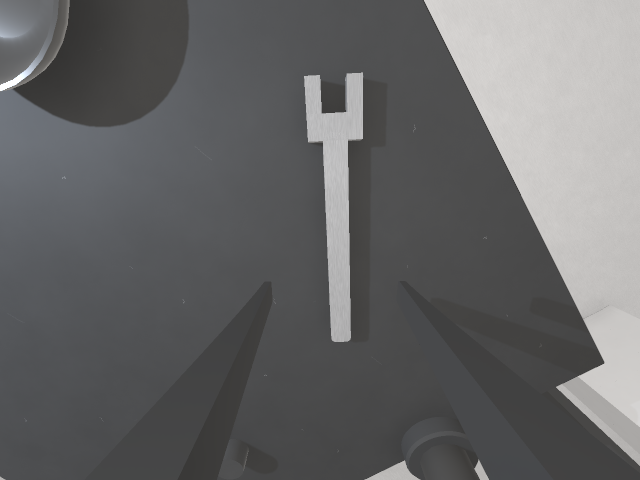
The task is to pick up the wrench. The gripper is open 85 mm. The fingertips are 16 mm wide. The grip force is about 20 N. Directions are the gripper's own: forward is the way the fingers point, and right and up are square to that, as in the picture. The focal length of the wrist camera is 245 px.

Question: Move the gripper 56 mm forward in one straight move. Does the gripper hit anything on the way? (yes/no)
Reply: no
